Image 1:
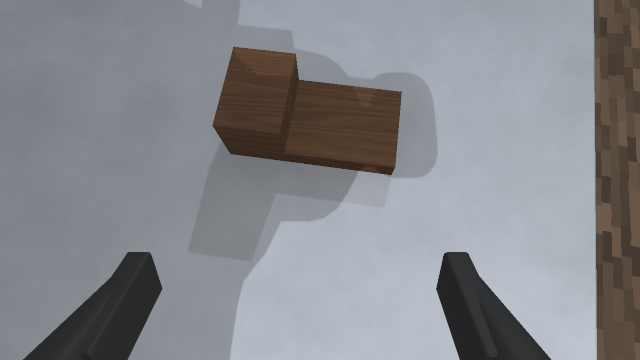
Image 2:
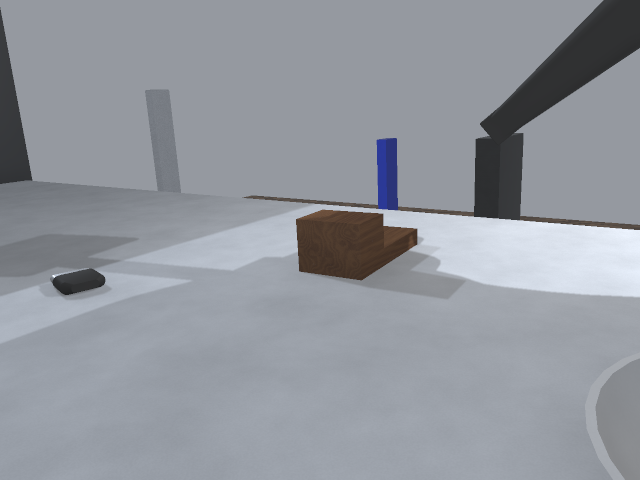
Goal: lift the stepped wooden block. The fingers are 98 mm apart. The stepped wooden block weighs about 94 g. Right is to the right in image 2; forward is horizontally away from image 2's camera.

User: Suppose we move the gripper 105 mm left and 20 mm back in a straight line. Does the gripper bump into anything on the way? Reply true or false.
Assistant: false
